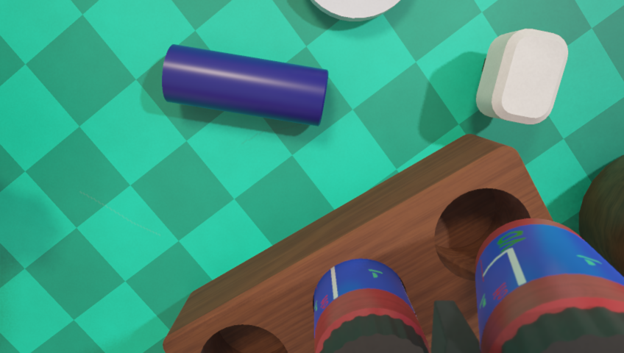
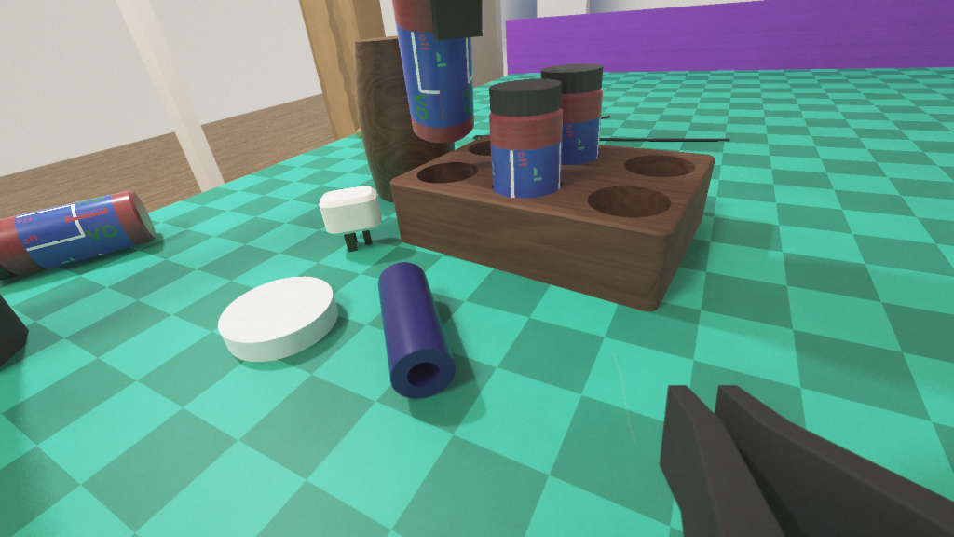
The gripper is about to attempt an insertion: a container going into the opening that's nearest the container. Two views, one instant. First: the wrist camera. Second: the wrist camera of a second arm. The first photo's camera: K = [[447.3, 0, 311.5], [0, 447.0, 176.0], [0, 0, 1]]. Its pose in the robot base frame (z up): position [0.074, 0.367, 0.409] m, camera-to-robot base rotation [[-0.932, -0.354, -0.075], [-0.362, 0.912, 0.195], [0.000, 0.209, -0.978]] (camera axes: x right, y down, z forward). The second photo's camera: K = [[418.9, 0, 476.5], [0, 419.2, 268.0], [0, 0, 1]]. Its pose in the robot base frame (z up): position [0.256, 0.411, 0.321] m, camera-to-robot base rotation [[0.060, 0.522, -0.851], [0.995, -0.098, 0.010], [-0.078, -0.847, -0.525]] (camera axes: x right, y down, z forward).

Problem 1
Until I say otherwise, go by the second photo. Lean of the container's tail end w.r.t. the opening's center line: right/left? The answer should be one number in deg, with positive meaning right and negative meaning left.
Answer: +1

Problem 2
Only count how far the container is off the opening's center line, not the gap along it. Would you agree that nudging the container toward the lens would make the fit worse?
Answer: No

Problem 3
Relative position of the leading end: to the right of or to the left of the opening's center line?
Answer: Right

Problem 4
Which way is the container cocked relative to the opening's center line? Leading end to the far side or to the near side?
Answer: Far side

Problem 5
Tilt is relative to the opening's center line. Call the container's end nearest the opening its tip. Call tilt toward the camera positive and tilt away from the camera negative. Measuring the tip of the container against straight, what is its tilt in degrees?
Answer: -19°
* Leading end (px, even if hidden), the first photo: [533, 271]
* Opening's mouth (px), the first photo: [483, 235]
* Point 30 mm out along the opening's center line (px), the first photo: [515, 264]
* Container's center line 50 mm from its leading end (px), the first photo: [561, 330]
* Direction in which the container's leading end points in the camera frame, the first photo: [0.32, -0.10, 0.94]
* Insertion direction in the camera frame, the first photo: [0.00, -0.21, 0.98]
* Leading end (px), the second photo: [443, 127]
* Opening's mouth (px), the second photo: [447, 172]
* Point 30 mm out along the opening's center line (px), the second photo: [441, 126]
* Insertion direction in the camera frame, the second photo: [0.08, 0.85, 0.53]
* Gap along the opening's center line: 27 mm
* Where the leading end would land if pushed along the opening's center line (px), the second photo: [448, 167]
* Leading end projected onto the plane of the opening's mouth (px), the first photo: [502, 244]

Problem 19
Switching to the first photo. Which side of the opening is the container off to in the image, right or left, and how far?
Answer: Right, 8 mm
